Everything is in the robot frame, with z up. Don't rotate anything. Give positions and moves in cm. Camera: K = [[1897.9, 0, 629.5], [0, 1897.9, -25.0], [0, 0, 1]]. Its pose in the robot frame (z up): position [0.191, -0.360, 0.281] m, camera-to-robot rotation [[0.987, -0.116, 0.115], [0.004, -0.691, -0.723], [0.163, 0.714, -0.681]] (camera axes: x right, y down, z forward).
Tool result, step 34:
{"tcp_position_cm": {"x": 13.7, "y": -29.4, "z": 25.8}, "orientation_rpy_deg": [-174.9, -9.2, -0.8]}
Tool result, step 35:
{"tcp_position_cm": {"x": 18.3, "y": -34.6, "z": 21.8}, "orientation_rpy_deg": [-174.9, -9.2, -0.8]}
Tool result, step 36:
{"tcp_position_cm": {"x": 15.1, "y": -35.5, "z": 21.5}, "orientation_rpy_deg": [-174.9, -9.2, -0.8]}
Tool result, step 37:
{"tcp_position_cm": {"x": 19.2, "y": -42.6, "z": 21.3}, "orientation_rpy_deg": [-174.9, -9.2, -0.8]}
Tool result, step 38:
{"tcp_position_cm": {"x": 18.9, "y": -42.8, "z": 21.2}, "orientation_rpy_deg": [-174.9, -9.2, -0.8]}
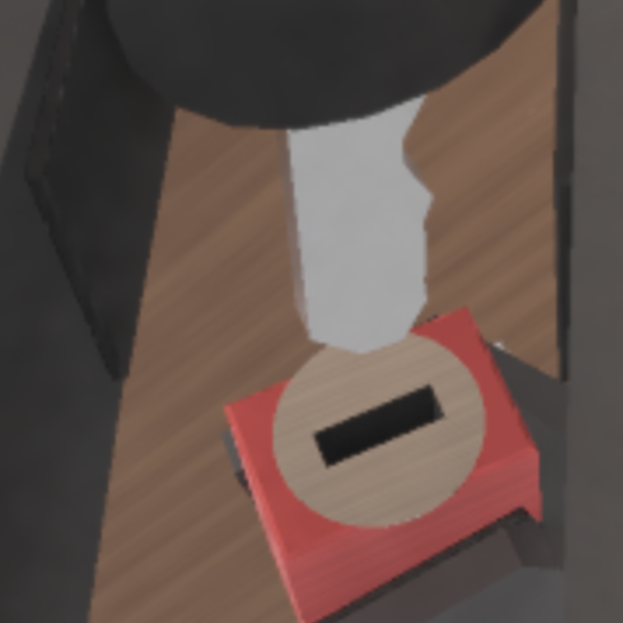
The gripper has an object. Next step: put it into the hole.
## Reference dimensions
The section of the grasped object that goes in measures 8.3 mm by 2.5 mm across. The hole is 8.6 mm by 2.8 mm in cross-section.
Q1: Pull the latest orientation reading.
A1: [-174.9, -9.2, -0.8]
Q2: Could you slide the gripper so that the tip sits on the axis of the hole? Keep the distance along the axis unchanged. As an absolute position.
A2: {"x": 18.8, "y": -42.8, "z": 20.8}
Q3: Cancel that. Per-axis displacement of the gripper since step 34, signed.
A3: {"x": 5.2, "y": -13.4, "z": -4.6}
